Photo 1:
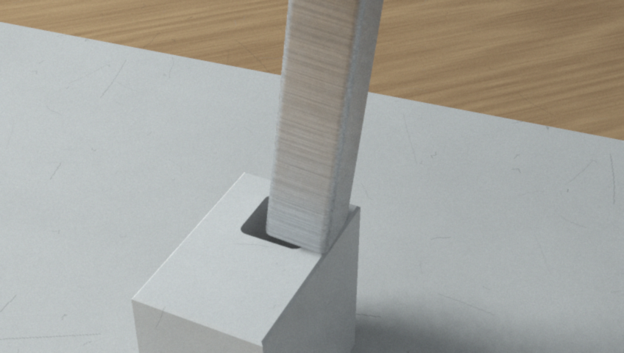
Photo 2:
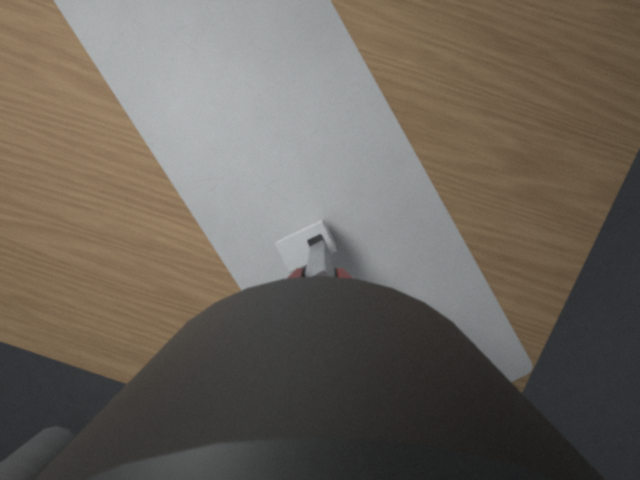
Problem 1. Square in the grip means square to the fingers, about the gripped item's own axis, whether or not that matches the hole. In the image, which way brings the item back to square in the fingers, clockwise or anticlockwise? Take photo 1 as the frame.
clockwise

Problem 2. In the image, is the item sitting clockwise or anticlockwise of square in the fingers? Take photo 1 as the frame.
anticlockwise

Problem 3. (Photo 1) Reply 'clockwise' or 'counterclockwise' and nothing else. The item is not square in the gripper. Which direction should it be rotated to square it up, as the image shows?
clockwise

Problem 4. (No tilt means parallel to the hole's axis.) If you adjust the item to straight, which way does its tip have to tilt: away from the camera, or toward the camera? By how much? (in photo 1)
Toward the camera, 3 degrees

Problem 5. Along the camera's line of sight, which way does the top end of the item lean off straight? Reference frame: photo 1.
Toward the camera

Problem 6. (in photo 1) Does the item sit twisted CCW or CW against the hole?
It sits twisted 3° CCW.

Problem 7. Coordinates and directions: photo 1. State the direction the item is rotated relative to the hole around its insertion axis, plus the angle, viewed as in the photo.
counterclockwise, 3°

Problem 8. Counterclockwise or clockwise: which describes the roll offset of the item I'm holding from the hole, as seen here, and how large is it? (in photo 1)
Counterclockwise, 3°.

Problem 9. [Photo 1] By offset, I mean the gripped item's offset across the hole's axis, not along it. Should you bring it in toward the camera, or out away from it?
Out away from it

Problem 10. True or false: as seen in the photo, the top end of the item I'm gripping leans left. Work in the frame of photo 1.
False

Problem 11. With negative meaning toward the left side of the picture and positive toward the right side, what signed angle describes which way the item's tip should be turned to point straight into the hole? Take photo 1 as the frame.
+6°

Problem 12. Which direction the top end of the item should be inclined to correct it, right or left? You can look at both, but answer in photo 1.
It should be inclined to the left.

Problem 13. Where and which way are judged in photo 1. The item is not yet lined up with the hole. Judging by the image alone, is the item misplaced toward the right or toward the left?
Toward the right

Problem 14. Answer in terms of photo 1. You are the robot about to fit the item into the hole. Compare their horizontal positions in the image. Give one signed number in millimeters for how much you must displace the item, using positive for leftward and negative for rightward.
+5.3 mm
